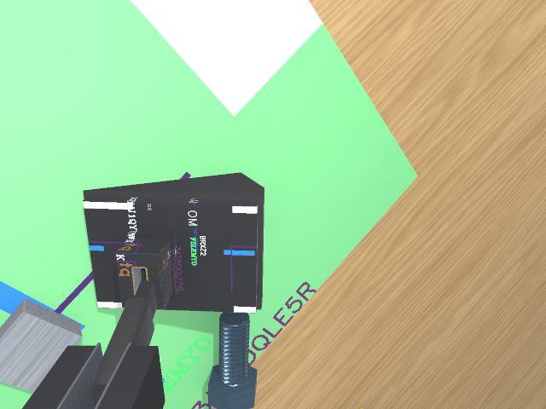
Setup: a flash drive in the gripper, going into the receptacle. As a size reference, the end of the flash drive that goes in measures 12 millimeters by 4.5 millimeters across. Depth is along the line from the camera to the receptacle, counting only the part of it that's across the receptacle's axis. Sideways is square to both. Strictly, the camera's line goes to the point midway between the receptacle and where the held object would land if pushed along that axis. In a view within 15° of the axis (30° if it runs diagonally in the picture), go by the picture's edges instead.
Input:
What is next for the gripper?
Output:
Swing the flash drive's tail end 5.5 degrees to the left and 3.4 degrees toward the viewer, pivoting on its tip. Turn it 2.1 degrees clockwise, as seen from its tail end. Shift the flash drive 5.0 mm to the left and 3.4 mm away from the viewer. Then guide it straight in.
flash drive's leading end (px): (149, 293)
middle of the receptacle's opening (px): (140, 282)
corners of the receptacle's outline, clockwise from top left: (132, 267), (145, 268), (148, 295), (135, 295)
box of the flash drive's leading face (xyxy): [140, 280, 157, 306]
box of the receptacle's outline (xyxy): [132, 267, 148, 295]
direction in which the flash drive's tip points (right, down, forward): [-0.03, -0.44, 0.90]
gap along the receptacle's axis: 8.7 mm
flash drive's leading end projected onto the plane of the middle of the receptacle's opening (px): (155, 281)
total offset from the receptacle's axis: 6.1 mm
